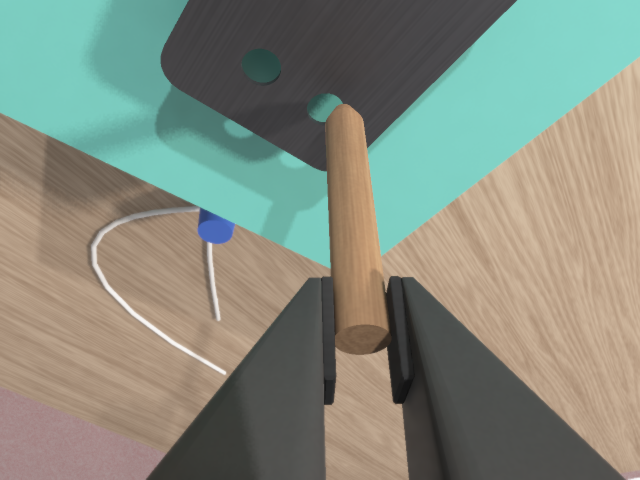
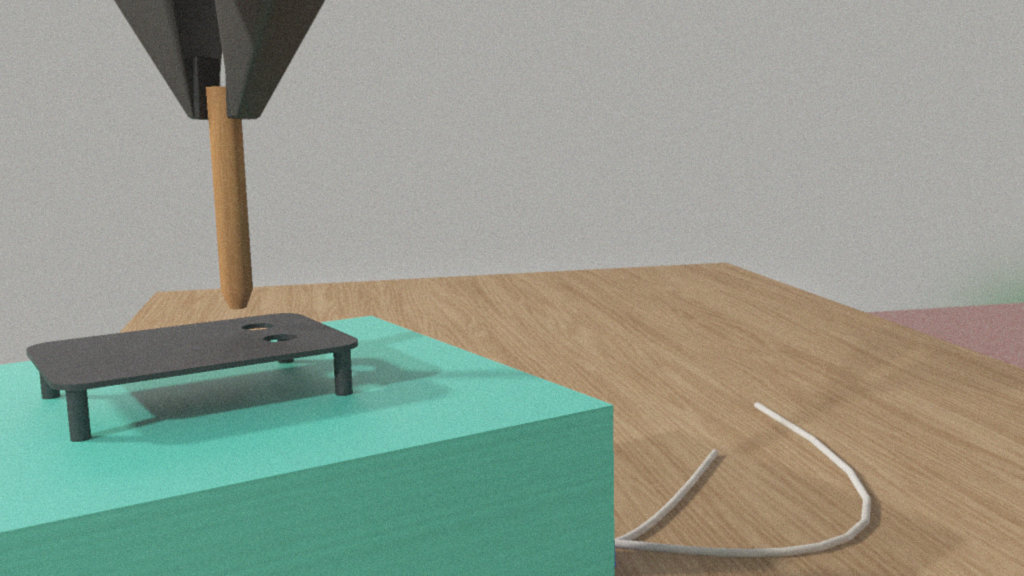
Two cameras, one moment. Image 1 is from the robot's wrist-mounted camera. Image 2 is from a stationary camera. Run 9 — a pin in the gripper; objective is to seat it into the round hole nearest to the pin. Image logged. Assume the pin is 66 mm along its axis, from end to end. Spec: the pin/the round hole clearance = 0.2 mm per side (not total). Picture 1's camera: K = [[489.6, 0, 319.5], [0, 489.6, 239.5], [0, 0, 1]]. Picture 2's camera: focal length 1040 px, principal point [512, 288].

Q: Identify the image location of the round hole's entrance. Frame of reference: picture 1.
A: [325, 109]
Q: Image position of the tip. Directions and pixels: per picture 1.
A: [343, 112]
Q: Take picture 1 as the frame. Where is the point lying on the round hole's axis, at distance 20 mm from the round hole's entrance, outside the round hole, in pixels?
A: [327, 156]
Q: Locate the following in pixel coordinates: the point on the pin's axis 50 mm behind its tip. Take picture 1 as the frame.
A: [356, 264]
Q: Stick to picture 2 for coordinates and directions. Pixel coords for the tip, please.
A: [238, 307]
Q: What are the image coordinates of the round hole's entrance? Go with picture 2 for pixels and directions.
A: [257, 326]
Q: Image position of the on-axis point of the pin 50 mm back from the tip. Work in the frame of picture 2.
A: [226, 141]
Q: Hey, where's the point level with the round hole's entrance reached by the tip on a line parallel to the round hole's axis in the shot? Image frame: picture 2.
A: [239, 327]
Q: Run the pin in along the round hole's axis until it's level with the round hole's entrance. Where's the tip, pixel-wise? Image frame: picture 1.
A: [342, 99]
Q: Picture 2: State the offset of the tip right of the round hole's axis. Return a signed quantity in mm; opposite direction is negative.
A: -5.4
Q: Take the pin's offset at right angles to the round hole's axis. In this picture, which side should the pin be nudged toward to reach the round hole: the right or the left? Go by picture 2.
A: It should be nudged toward the right.
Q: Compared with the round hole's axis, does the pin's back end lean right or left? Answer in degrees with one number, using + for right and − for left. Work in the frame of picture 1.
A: 0
